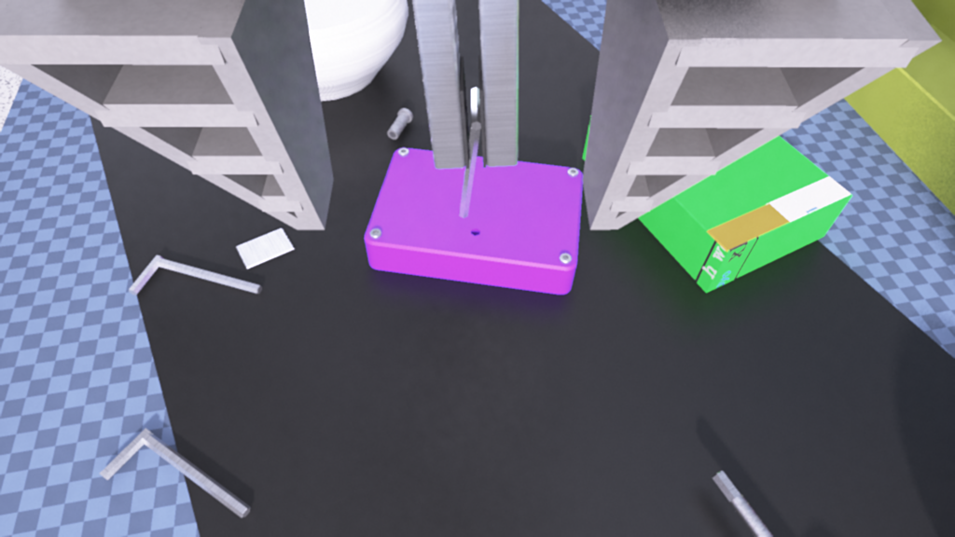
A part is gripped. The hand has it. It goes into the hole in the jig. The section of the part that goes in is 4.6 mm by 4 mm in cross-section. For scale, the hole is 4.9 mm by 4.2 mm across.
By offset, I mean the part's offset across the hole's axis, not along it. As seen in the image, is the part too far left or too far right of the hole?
Too far left
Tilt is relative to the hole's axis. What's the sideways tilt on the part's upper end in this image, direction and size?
Right, 5°
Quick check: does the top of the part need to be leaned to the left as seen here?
Yes.
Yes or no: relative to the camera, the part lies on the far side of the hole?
Yes
